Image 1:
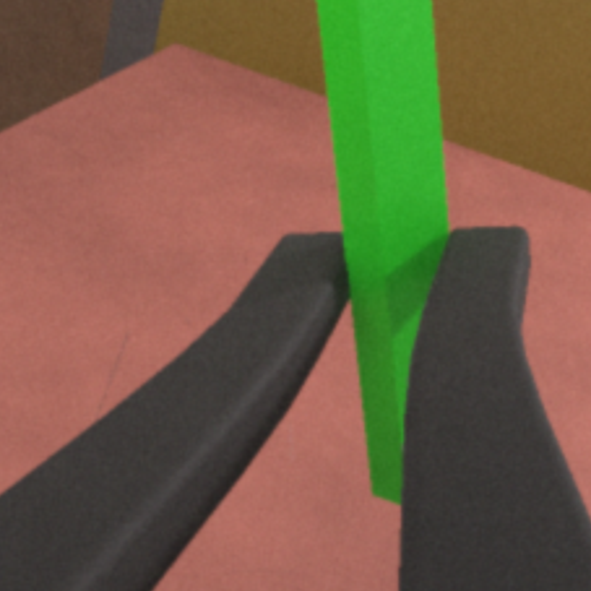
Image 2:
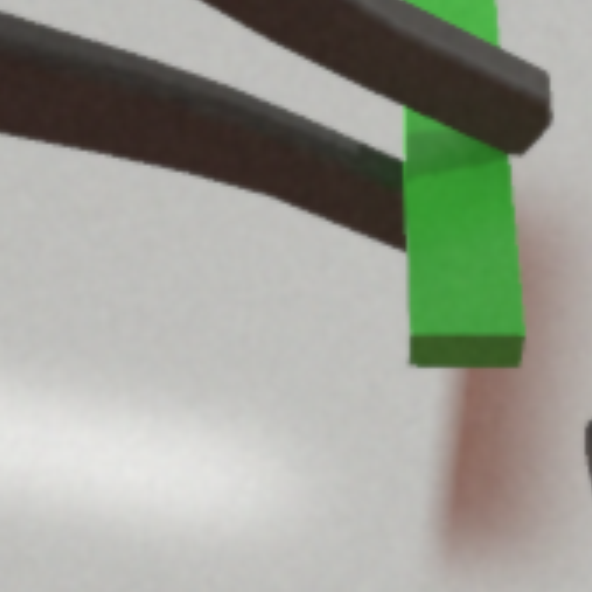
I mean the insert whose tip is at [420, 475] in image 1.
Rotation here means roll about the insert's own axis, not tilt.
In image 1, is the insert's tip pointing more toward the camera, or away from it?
away

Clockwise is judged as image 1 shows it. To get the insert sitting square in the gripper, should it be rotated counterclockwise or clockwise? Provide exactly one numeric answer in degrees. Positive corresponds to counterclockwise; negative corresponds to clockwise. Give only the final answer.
29

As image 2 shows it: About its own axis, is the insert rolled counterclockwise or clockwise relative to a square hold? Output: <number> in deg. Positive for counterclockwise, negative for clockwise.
29

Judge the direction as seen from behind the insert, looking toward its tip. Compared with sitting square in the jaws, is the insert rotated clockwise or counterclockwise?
clockwise

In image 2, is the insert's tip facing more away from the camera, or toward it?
toward
